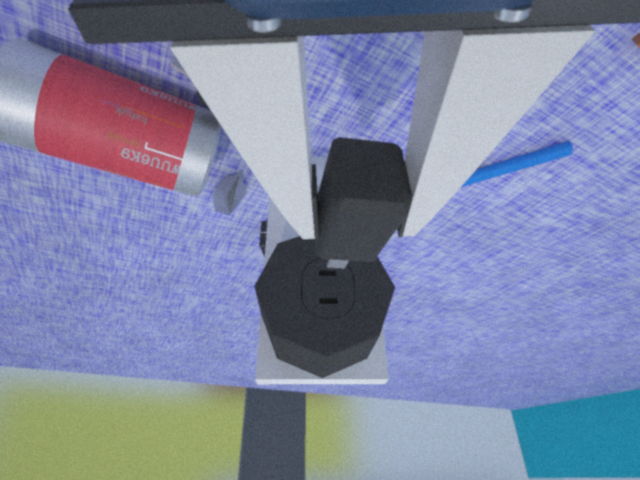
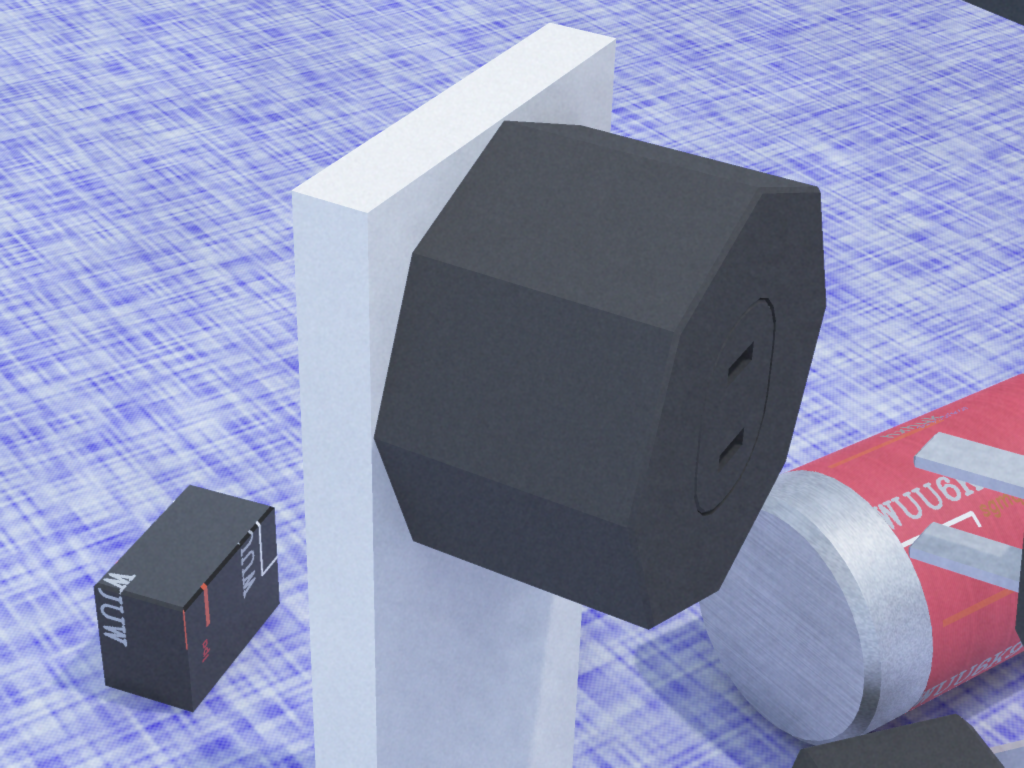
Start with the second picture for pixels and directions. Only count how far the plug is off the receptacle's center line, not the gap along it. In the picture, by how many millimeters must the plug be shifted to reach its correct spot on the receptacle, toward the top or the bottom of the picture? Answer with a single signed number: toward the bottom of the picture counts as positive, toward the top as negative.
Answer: -3.1 mm
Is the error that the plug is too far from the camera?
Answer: Yes
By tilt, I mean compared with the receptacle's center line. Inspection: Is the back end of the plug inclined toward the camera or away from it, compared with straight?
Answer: The back end is inclined 9° toward the camera.
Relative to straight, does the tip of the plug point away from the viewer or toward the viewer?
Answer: away
